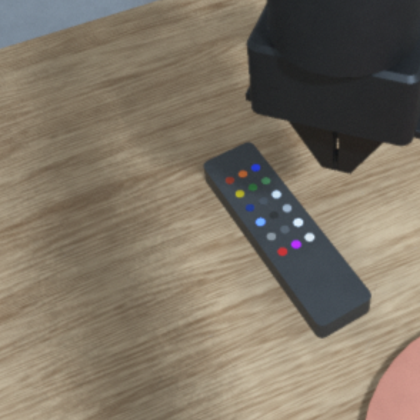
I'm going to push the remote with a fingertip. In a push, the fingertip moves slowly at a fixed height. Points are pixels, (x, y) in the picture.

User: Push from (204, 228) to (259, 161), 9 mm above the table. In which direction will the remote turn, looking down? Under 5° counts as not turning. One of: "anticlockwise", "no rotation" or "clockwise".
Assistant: clockwise
